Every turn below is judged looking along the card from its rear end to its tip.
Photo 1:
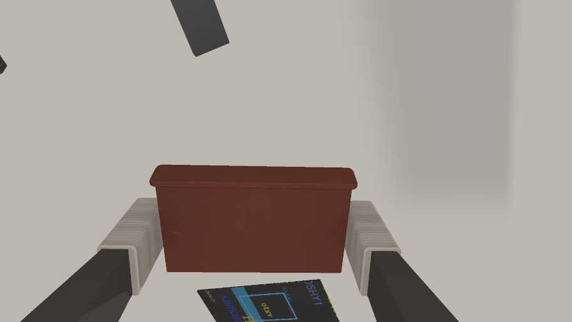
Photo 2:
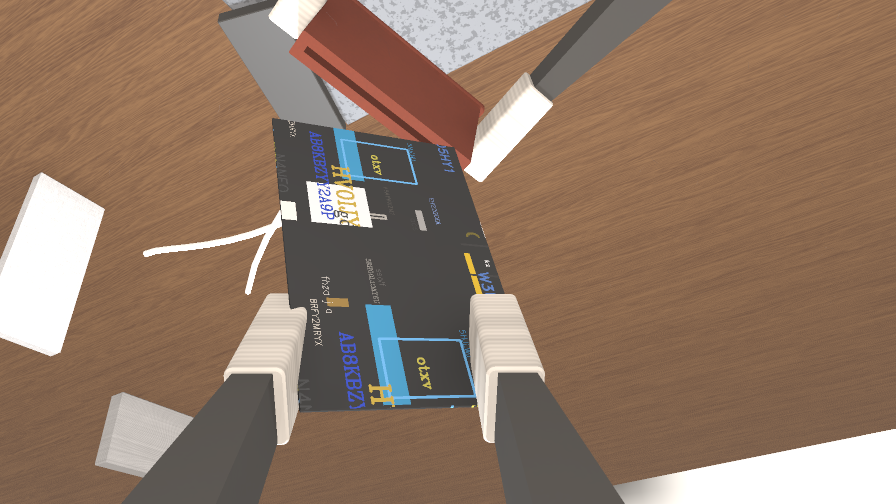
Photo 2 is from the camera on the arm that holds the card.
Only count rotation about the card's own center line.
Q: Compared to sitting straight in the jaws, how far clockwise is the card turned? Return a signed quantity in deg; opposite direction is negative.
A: +20
